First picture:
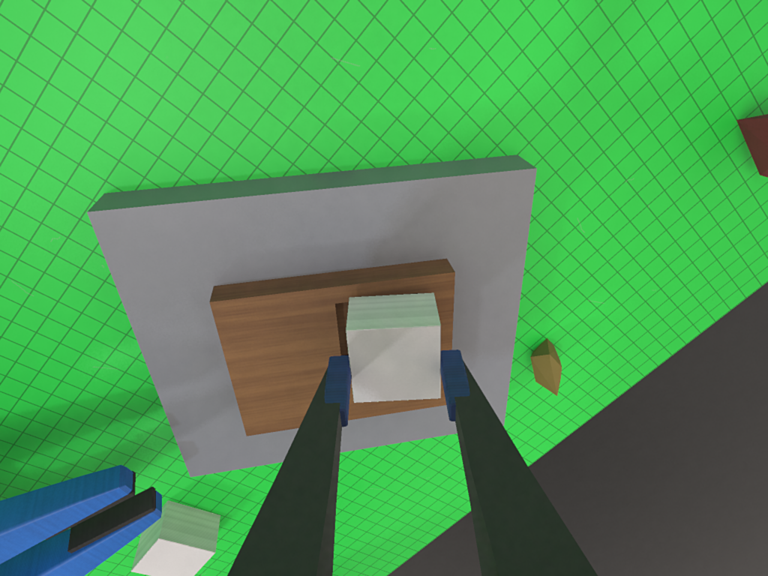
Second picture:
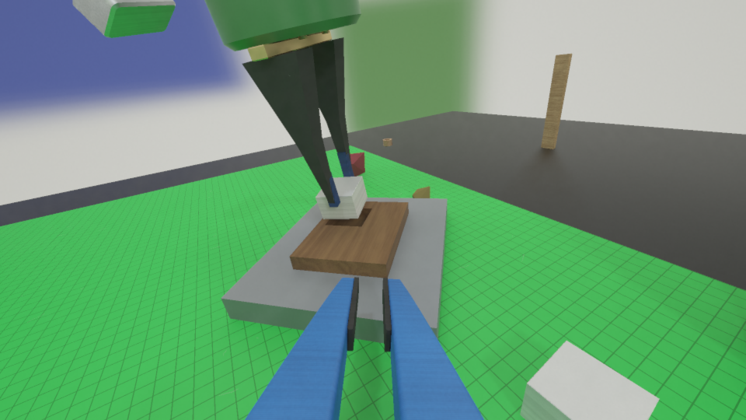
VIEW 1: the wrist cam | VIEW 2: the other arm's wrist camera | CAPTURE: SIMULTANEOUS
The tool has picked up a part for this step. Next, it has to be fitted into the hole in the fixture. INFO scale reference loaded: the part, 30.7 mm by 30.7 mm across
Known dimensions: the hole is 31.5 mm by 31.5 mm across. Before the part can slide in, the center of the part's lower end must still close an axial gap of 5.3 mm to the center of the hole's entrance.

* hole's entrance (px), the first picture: (379, 332)
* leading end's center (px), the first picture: (393, 330)
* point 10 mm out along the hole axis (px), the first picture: (383, 347)
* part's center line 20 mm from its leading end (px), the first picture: (395, 362)
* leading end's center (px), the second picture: (346, 208)
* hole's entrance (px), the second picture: (349, 216)
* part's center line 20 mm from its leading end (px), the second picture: (340, 188)
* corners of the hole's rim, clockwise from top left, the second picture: (339, 207), (372, 208), (361, 226), (324, 225)
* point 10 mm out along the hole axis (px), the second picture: (347, 205)
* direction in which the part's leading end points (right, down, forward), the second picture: [0.19, 0.82, 0.55]
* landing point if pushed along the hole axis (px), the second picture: (347, 213)
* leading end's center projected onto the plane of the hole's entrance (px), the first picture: (390, 322)

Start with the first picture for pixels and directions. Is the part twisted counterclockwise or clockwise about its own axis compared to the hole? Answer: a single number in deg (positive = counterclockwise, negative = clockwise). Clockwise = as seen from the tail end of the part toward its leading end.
0

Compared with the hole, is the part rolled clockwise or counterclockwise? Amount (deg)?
0 degrees

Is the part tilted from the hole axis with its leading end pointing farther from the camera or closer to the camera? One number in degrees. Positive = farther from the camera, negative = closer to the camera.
+5

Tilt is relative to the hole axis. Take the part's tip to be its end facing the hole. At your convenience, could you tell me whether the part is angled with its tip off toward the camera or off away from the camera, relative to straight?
Away

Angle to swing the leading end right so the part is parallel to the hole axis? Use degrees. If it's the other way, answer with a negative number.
-8

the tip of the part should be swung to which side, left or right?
left

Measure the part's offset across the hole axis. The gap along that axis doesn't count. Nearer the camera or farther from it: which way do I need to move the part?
Farther from it.

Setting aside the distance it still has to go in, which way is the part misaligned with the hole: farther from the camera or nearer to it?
Nearer
